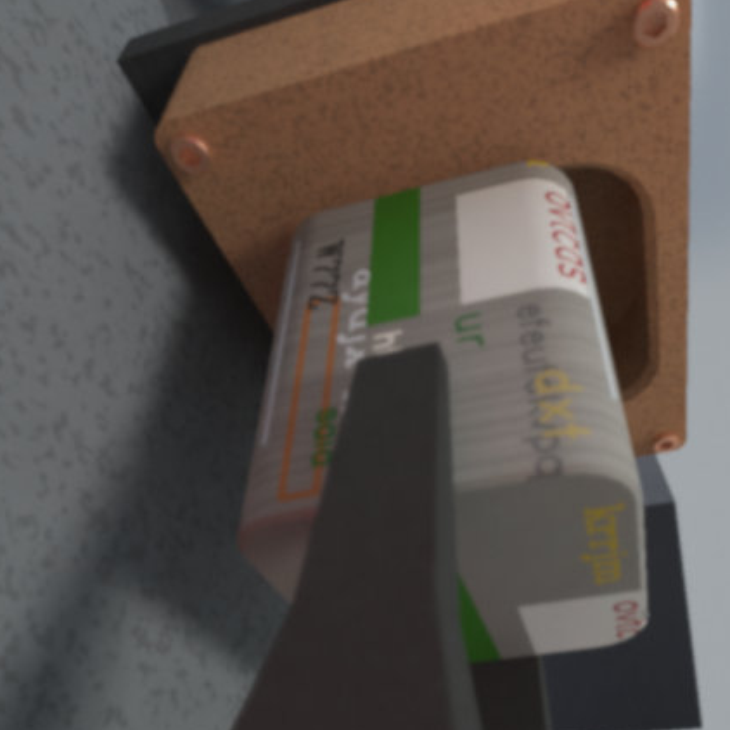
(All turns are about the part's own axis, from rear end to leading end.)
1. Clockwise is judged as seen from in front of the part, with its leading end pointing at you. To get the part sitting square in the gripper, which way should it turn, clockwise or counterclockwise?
clockwise
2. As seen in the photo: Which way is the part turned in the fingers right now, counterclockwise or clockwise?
clockwise
